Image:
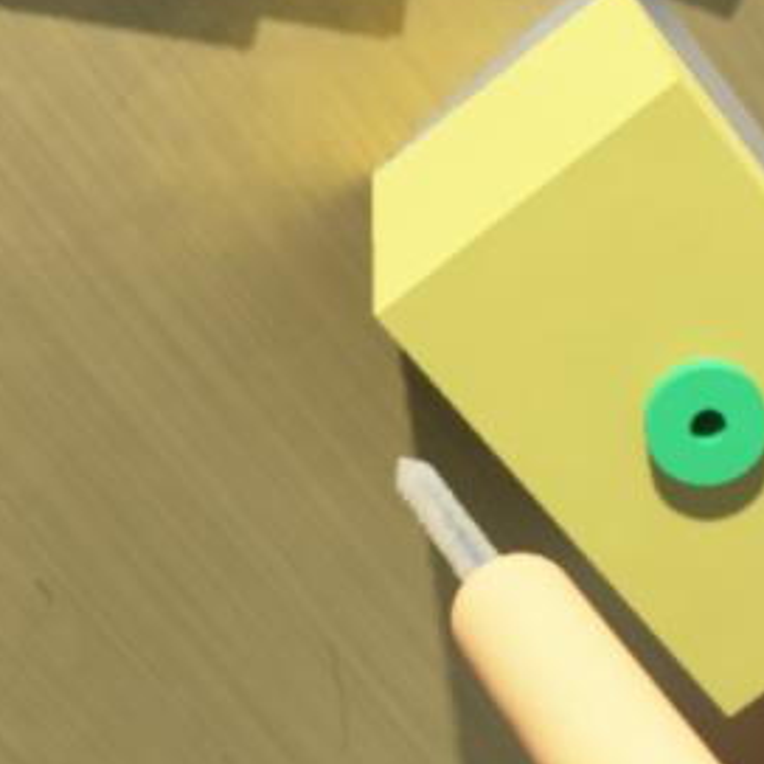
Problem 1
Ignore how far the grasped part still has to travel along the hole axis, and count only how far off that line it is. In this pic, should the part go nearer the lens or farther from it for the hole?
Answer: Farther
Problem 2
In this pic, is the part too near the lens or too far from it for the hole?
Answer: Too near
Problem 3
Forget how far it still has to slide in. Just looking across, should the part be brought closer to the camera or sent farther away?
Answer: farther away
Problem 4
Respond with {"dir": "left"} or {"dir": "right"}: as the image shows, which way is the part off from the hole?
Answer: {"dir": "left"}
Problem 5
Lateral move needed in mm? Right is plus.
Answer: 25.0 mm
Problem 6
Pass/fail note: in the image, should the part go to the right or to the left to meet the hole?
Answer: To the right
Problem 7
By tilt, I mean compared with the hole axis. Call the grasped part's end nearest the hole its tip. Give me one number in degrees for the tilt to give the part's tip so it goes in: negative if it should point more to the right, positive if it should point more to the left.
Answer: -13°
